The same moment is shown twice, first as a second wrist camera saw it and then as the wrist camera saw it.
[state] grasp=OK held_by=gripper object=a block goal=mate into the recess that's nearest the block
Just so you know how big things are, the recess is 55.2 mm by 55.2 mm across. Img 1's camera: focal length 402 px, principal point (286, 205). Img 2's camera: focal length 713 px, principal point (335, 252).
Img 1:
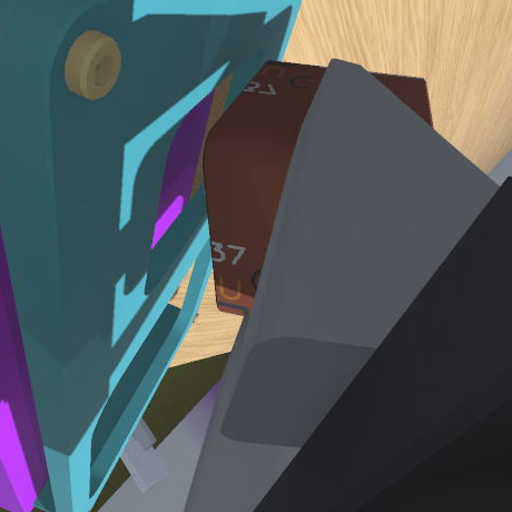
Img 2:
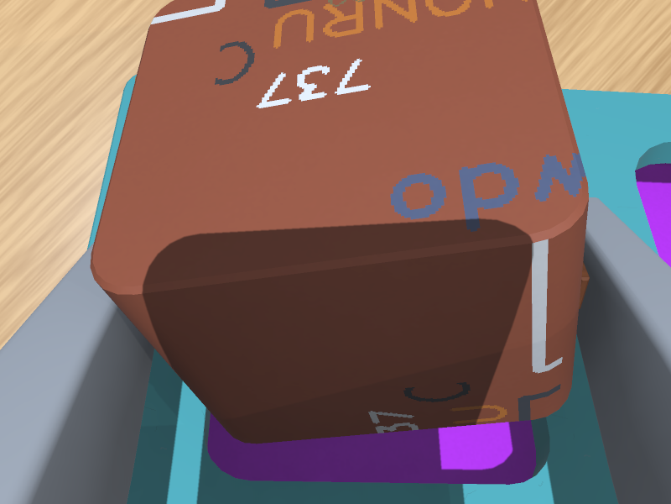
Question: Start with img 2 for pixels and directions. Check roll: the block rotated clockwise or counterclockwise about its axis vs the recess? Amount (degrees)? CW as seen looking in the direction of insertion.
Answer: 0 degrees
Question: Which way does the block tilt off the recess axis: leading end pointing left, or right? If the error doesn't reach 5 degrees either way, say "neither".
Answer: right
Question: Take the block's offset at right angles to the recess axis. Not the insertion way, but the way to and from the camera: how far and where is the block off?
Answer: 1.9 mm too far from the camera
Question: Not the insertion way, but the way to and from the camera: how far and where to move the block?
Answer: 1.9 mm closer to the camera
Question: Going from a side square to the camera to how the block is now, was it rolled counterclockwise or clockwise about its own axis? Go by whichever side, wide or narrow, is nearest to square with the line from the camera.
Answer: clockwise
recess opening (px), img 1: (207, 168)
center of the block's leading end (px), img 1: (244, 182)
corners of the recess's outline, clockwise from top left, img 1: (171, 126), (268, 40), (223, 188), (141, 307)
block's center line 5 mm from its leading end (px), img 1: (263, 184)
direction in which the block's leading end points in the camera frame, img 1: [-0.98, -0.16, 0.15]
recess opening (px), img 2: (374, 322)
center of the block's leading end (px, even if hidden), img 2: (383, 282)
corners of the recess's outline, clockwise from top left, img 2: (227, 192), (507, 203), (558, 485), (198, 480)
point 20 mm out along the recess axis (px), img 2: (390, 259)
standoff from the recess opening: 10.2 mm
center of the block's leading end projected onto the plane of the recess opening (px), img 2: (376, 313)
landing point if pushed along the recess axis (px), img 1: (210, 166)
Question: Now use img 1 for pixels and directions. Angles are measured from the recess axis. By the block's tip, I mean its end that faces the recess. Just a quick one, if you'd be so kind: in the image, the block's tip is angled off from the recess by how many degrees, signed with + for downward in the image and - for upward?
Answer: +15°
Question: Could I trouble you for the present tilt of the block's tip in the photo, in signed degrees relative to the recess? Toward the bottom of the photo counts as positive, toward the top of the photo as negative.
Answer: +15°
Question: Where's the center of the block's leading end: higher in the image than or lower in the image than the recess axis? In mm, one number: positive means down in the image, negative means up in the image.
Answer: -0.9
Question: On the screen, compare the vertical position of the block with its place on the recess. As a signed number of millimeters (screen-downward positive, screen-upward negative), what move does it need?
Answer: +0.9 mm
